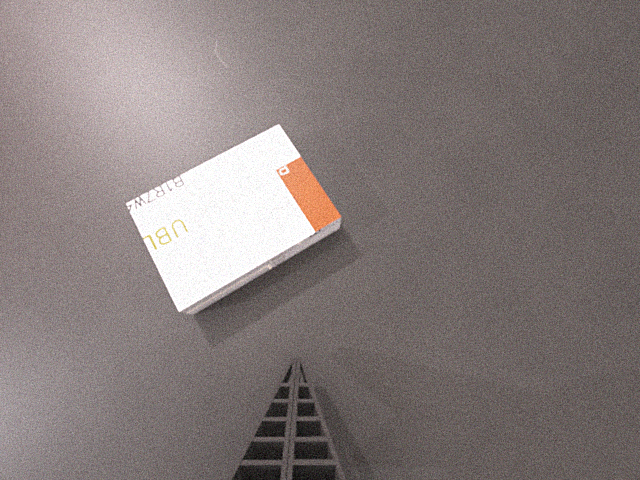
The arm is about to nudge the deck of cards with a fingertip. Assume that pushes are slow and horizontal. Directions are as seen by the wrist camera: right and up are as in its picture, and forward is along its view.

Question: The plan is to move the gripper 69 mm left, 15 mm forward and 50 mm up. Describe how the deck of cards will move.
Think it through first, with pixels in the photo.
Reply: The push goes from (296, 361) to (152, 243).
In the photo, it goes mostly left.
The center of mass is at (237, 216).
The push's line passes below the center of mass.
Pushing left, below the center of mass, turns it clockwise.
Answer: It slides, and turns clockwise by about 35° (seen from above).
